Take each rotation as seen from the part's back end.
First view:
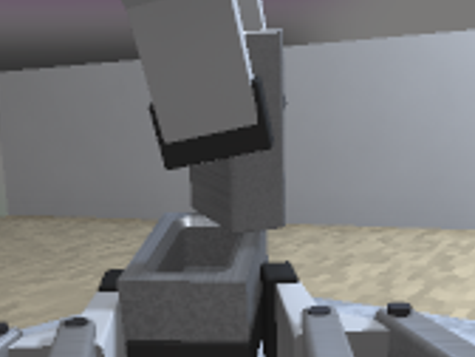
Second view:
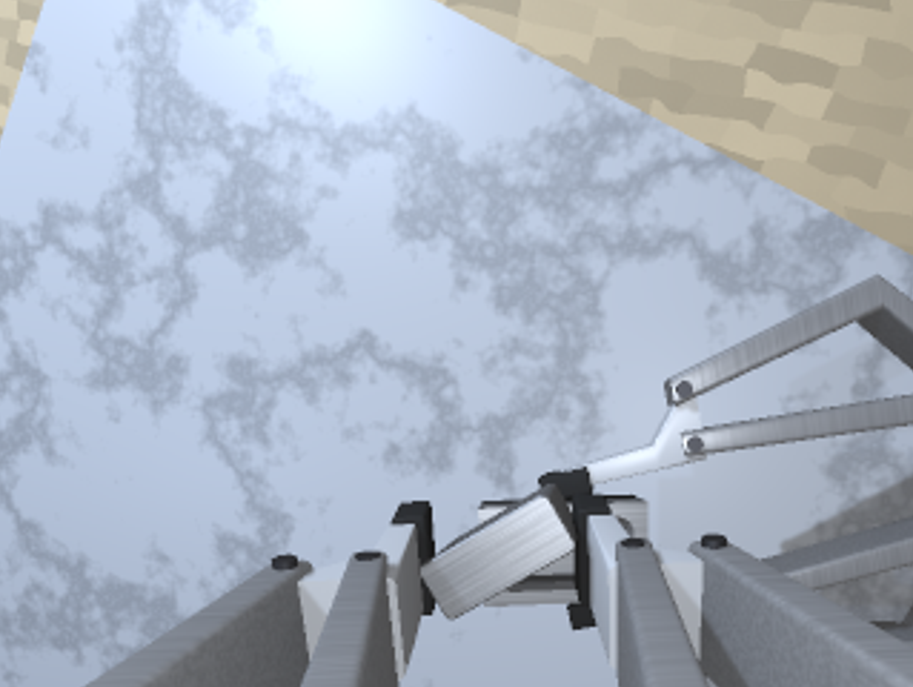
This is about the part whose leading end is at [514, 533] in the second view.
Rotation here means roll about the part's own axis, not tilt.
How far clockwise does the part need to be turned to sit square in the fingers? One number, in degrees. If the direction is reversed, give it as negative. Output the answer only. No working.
28
